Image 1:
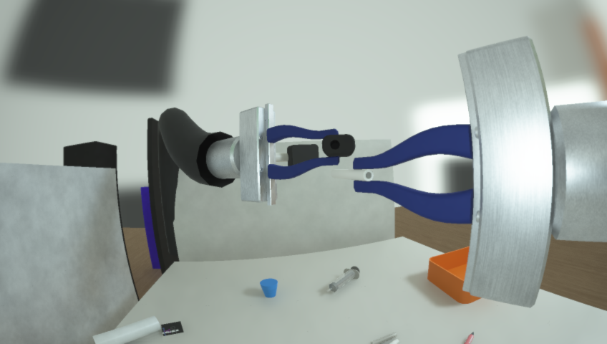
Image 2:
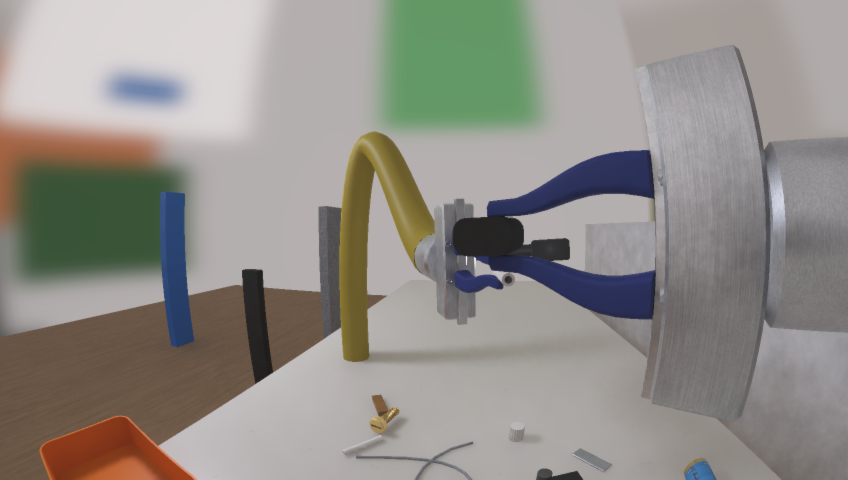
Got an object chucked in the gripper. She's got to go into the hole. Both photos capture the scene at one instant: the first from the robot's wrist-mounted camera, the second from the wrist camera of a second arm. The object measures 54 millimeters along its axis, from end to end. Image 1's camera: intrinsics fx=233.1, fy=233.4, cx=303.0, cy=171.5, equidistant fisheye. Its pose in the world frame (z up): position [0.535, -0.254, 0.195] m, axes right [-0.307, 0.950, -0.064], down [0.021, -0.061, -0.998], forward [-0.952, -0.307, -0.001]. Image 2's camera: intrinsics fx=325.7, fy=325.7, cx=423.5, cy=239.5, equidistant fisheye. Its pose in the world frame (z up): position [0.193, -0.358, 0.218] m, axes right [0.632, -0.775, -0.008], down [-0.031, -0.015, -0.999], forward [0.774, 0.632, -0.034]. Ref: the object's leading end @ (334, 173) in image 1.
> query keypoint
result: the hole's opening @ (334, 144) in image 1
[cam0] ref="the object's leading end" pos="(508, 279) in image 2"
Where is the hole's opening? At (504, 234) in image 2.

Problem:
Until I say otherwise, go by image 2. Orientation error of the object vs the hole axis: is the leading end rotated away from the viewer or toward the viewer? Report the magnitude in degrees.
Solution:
toward, 23 degrees

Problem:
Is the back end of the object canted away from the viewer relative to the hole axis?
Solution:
yes

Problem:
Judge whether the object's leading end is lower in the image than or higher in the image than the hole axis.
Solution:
lower

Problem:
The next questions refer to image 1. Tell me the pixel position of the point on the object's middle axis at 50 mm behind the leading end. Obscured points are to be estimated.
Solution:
(365, 175)

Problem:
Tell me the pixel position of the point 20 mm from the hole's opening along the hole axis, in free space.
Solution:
(334, 141)

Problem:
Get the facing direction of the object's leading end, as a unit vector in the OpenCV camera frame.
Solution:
[-0.26, -0.01, 0.97]

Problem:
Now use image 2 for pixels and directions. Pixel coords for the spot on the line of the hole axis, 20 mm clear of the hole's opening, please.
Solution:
(514, 233)

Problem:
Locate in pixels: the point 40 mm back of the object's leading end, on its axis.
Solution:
(499, 272)

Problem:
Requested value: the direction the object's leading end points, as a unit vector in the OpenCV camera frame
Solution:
[-0.11, 0.00, -0.99]

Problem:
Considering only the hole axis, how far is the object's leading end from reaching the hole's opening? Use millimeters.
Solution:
2 mm

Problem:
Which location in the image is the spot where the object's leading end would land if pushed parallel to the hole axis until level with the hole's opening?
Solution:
(507, 280)

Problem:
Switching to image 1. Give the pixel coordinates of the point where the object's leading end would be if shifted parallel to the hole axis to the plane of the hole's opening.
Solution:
(334, 173)
